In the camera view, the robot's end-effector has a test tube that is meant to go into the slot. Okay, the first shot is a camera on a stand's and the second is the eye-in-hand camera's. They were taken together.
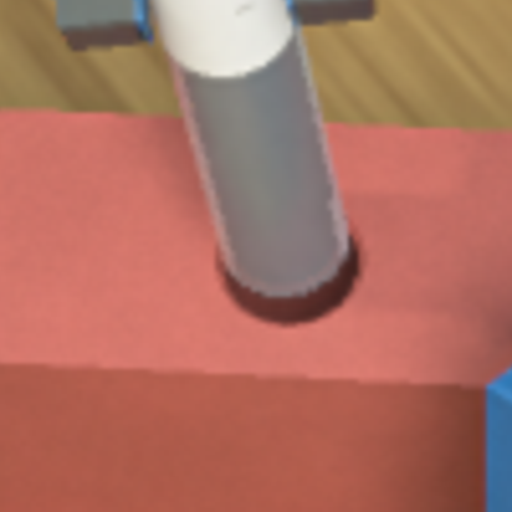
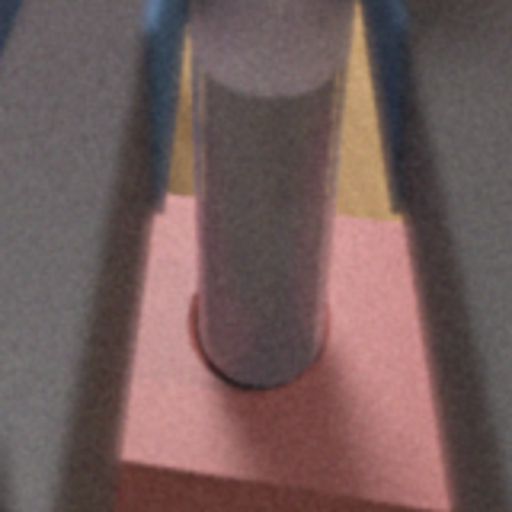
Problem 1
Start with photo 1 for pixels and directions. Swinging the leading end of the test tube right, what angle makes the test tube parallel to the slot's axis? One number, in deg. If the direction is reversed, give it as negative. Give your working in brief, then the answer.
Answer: Leading end at [286, 243]
50 mm back along its center line: [229, 22]
If it were straight, that would be at [258, 12]
The difference has a component of 30.2 px left
At about 9.62 px/mm, that's 30.2 / 9.62 = 3.1 mm
Its back end leans asin(3.1 / 50) = 4° that way, so its leading end points right
Answer: -4
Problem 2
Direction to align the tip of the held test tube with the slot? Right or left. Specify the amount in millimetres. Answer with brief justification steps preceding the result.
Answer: Leading end at [286, 243], slot at [290, 260]
Gap along the axis ≈ 1.0 mm
Pushed straight in, it lands at [286, 247]
Its miss has a component of 2.4 px left
Scale that way ≈ 8.95 px/mm
Offset = 2.4 / 8.95 = 0.3 mm
Answer: Right, 0.3 mm
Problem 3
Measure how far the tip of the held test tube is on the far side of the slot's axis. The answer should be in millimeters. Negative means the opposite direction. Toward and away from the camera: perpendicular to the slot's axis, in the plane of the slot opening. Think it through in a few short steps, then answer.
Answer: Photo 1: leading end at [286, 243], slot at [290, 260]
Photo 2: leading end at [261, 327], slot at [258, 318]
Let g be the gap along the axis, d the offset away from photo 1's camera, and s the offset to the right in photo 1
s ≈ -0.3 mm
In photo 1 it looks 2.0 mm out along the axis: 0.48 g + 0.88 d = 2.0
In photo 2 it looks -1.0 mm out along the axis: 0.46 g - 0.89 d + 0.05 s = -1.0
Solving: g = 1.1 mm, d = 1.7 mm
Answer: +1.7
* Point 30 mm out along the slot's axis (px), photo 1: [274, 126]
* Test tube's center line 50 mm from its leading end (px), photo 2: [270, 42]
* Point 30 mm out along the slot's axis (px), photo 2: [244, 170]
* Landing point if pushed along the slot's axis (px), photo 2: [261, 332]
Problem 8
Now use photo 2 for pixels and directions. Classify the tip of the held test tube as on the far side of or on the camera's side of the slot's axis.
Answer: Camera's side
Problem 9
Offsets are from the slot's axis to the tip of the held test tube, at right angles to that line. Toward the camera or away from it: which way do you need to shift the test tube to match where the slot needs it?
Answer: Away
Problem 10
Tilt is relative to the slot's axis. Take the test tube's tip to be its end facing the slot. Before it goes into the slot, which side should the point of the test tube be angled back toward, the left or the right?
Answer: It should be angled back toward the right.
